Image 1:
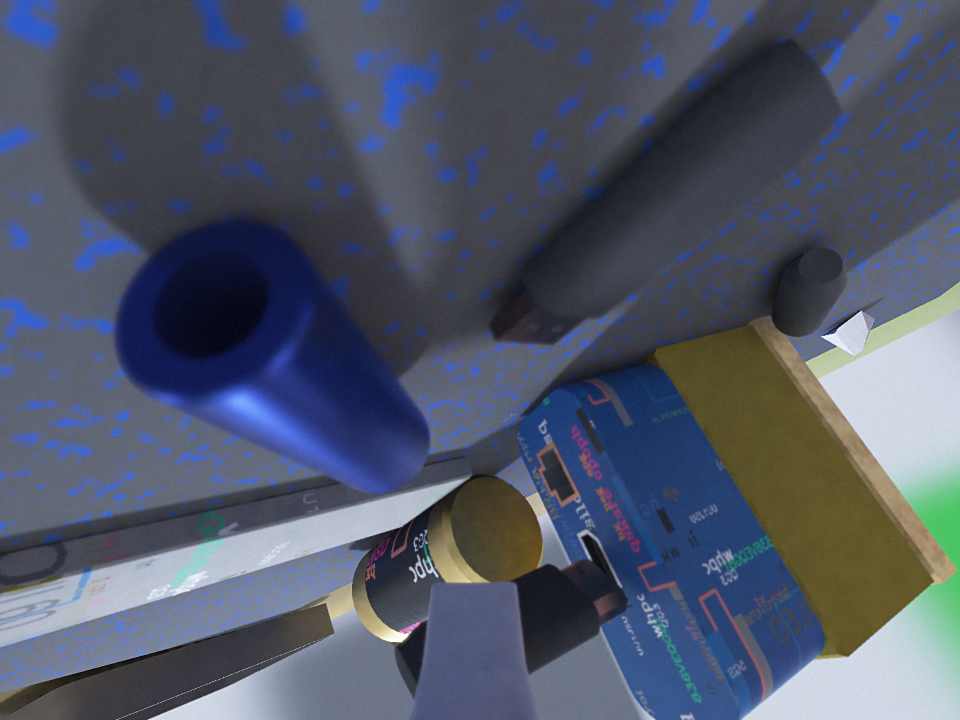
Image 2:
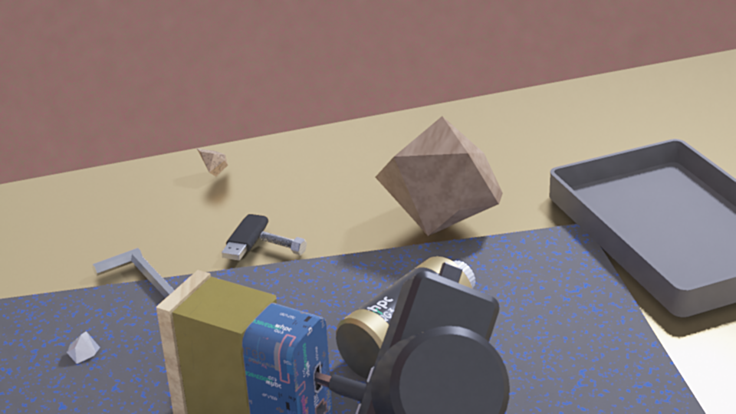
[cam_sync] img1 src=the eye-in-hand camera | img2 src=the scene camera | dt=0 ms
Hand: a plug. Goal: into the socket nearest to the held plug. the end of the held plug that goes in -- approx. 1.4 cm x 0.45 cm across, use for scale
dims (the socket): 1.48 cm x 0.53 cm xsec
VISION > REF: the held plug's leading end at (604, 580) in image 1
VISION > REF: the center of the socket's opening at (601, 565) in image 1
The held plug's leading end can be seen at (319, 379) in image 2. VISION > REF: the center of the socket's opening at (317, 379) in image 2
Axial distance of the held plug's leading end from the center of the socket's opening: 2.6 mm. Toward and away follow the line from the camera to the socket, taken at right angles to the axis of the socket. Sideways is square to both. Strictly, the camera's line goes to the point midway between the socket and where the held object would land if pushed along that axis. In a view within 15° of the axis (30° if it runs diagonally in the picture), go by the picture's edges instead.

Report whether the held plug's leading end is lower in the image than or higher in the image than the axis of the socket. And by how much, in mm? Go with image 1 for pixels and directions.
2.8 mm lower
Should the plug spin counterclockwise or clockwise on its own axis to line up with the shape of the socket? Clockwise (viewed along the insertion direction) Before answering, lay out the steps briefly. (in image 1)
Across its tip, its midline runs from (582, 560) to (628, 601)
Matched to the socket, that would run from (589, 548) to (620, 613)
So it's rolled about 40° counterclockwise
=> clockwise
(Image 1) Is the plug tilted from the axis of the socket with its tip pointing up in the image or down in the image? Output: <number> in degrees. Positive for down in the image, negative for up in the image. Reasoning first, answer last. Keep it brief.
Tip at (604, 580)
30 mm back along its center line: (487, 641)
If it were straight, that would be at (487, 641)
The difference has a component of 0.0 px up in the image
At about 5.85 px/mm, that's 0.0 / 5.85 = 0.0 mm
Its rear end leans asin(0.0 / 30) = 0° that way
=> 0
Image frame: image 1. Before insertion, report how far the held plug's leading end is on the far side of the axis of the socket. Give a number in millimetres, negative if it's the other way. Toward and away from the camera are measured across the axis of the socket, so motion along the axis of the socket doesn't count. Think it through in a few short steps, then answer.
Image 1: tip at (604, 580), socket at (601, 565)
Image 2: tip at (319, 379), socket at (317, 379)
Let g be the gap along the axis, d the offset away from image 1's camera, and s the offset downward in image 1
s ≈ 2.8 mm
In image 1 it looks 0.9 mm out along the axis: 0.83 g + 0.56 d - 0.01 s = 0.9
In image 2 it looks -0.2 mm across the axis (down is positive): -0.74 d - 0.67 s = -0.2
Solving: g = 2.6 mm, d = -2.3 mm
=> -2.3
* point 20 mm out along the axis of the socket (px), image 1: (529, 601)
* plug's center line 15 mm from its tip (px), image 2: (346, 387)
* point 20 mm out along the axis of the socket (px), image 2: (353, 390)
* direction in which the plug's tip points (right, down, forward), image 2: [-0.88, -0.22, 0.42]
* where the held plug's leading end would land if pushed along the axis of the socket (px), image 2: (314, 377)
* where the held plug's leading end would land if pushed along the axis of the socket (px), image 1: (613, 575)
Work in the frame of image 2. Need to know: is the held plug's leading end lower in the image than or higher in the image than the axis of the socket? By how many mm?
0.2 mm higher
